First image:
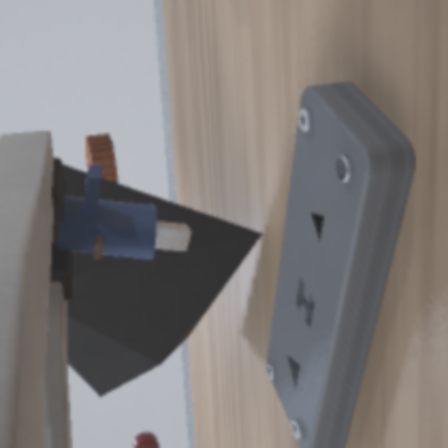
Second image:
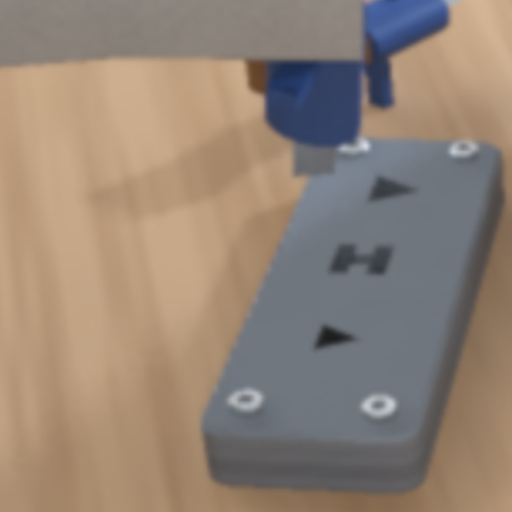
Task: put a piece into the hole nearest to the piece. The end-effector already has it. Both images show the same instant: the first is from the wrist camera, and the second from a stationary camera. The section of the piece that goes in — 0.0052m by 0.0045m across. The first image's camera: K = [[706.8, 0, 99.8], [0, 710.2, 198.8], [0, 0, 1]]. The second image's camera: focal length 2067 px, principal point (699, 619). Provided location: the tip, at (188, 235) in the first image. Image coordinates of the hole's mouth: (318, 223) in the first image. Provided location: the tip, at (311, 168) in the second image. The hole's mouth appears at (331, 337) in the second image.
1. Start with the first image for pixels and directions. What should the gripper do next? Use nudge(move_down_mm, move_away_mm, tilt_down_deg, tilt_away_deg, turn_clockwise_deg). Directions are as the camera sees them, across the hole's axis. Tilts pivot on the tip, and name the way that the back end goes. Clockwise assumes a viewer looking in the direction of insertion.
nudge(1.1, 0.6, 14, -2, -6)
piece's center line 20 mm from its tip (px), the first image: (80, 224)
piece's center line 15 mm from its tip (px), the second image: (314, 66)
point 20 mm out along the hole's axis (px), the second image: (315, 200)
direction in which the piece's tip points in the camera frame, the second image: [-0.17, 0.64, 0.75]
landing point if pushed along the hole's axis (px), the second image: (332, 342)
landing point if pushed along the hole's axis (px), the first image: (318, 217)

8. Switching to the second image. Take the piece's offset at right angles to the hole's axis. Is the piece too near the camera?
Yes

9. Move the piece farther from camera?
Yes
